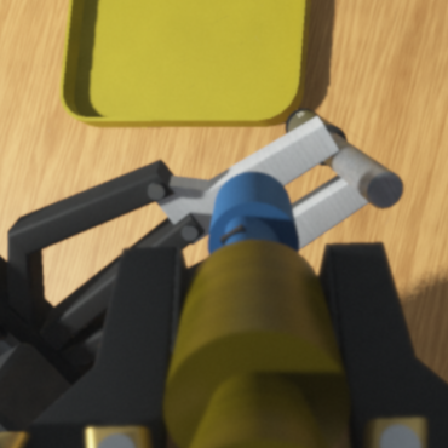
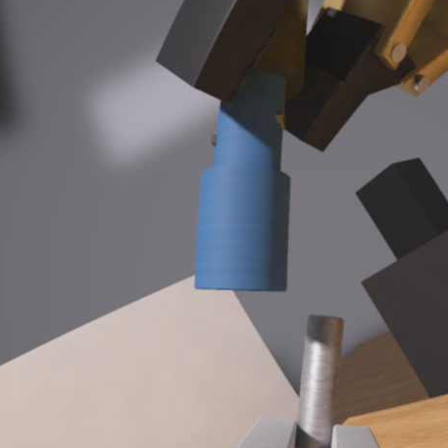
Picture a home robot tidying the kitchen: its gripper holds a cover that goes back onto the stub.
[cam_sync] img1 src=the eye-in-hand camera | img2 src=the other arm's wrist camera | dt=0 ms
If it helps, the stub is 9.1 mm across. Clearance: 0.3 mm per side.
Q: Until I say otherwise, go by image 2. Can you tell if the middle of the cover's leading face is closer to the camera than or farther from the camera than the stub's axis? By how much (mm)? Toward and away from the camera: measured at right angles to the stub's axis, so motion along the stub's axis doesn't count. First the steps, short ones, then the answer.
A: Image 2: leading end at (240, 290), stub at (326, 316)
Image 1: leading end at (252, 208), stub at (386, 191)
Let g be the gap along the axis, d the offset away from image 2's camera, and s the offset to the right in image 2
s ≈ -18.6 mm
In image 2 it looks 3.0 mm out along the axis: 1.0 g - 0.06 d - 0.01 s = 3.0
In image 1 it looks 20.7 mm across the axis (down is positive): -0.97 d + 0.23 s = 20.7
Solving: g = 1.3 mm, d = -25.8 mm
So: Closer, 25.8 mm

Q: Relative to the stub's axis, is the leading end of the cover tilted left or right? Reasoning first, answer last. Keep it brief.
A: Leading end at (240, 290)
30 mm back along its center line: (249, 135)
If it were straight, that would be at (263, 143)
The difference has a component of 13.3 px left
At about 4.97 px/mm, that's 13.3 / 4.97 = 2.7 mm
Its rear end leans asin(2.7 / 30) = 5° that way, so its leading end points right
So: Right

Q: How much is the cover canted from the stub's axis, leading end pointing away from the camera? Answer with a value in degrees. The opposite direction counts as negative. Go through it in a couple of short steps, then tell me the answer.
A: Leading end at (240, 290)
30 mm back along its center line: (249, 135)
If it were straight, that would be at (263, 143)
The difference has a component of 8.2 px closer to the camera
At about 2.39 px/mm, that's 8.2 / 2.39 = 3.4 mm
Its rear end leans asin(3.4 / 30) = 7° that way, so its leading end points farther from the camera
So: 7

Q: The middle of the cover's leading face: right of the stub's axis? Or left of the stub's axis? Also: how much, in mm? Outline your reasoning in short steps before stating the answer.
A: Leading end at (240, 290), stub at (326, 316)
Gap along the axis ≈ 1.3 mm
Pushed straight on, it lands at (239, 297)
Its miss has a component of 86.4 px left
Scale that way ≈ 4.65 px/mm
Offset = 86.4 / 4.65 = 18.6 mm
So: Left, 18.6 mm

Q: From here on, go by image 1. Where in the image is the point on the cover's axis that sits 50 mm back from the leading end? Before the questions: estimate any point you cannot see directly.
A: (255, 330)

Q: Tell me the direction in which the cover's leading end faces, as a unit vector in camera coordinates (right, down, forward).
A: [-0.03, -0.39, 0.92]

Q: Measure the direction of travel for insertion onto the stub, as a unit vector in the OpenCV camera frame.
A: [-0.18, -0.38, 0.91]

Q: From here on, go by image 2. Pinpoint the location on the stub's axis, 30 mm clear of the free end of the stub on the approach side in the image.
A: (337, 202)

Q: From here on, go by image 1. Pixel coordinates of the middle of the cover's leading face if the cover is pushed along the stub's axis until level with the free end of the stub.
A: (251, 206)

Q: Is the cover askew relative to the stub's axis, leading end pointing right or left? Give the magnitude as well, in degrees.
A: Right, 8°

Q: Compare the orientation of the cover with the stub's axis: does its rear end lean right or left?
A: Left
